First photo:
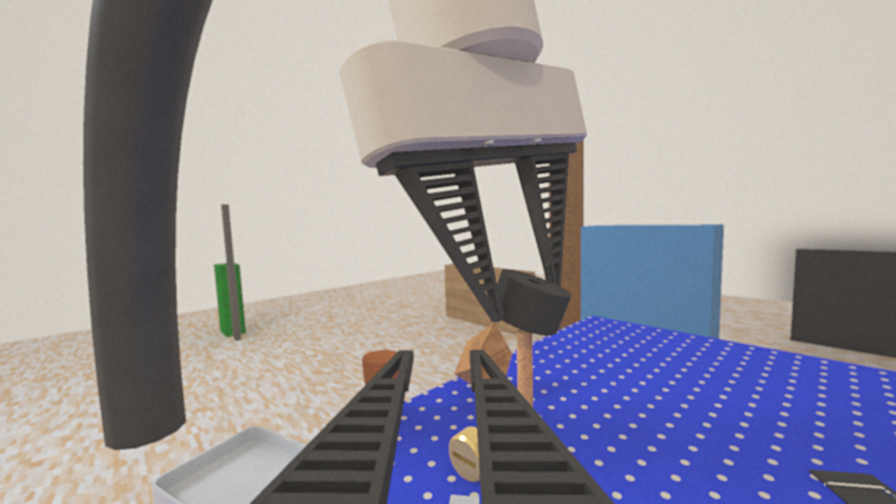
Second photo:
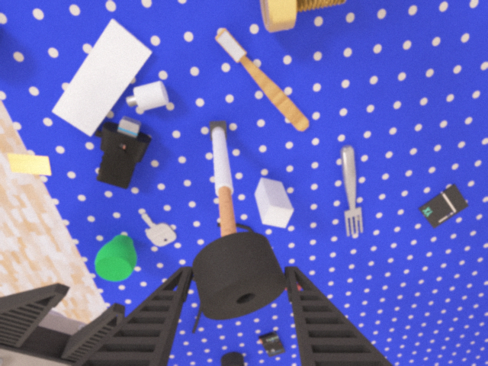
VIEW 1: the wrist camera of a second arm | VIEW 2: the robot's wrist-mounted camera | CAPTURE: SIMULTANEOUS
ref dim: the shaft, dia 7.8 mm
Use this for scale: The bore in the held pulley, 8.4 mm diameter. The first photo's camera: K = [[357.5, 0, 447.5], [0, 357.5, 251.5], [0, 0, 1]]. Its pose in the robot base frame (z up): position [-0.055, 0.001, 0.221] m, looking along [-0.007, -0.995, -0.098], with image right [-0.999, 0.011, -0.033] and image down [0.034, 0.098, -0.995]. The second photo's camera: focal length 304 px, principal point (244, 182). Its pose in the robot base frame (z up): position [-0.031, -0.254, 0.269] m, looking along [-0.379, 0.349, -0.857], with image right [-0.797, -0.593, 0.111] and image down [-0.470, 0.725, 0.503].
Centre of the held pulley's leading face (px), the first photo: (522, 319)
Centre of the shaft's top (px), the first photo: (524, 331)
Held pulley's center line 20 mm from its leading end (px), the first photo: (535, 283)
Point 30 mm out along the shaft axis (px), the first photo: (523, 273)
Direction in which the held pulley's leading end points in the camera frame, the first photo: [-0.30, 0.94, 0.17]
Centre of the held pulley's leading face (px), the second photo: (231, 255)
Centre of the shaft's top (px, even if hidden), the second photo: (230, 248)
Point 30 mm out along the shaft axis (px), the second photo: (236, 302)
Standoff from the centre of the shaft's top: 6.0 mm
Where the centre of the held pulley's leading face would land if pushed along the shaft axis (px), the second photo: (230, 246)
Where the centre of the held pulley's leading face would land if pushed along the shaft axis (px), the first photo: (522, 330)
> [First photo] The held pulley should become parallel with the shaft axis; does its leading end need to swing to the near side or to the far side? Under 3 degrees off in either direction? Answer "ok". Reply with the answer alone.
ok
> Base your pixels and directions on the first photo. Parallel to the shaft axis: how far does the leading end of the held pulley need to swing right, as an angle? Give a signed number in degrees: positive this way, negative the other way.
19.8
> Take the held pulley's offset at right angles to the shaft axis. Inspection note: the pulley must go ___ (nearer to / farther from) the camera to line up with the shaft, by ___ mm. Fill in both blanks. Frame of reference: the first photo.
Nearer to, 0.9 mm
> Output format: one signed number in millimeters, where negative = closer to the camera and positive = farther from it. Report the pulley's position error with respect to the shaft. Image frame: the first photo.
0.9
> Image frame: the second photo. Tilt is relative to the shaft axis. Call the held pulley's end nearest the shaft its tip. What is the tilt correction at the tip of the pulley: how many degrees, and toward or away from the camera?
16.2° away from the camera
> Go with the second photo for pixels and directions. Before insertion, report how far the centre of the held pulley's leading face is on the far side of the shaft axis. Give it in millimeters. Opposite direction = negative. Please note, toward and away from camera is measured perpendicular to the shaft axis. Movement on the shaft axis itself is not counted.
-1.4
